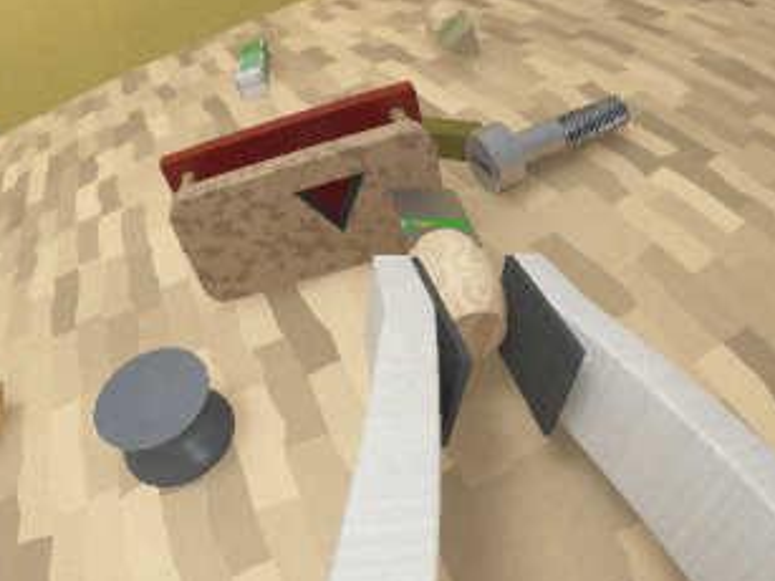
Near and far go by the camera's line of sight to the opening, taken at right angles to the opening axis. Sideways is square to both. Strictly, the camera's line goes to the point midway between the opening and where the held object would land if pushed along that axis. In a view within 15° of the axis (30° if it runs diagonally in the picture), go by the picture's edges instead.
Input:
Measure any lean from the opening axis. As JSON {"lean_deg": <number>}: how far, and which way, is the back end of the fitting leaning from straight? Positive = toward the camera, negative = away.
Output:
{"lean_deg": -2.4}
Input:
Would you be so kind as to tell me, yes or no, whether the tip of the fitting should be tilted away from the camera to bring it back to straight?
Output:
Yes
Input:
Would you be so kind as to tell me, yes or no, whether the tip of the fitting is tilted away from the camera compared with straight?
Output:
No
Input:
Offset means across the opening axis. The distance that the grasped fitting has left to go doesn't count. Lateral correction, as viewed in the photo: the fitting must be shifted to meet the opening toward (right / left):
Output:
Left
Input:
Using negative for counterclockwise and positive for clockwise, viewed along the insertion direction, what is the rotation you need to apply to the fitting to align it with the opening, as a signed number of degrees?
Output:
-18.4°
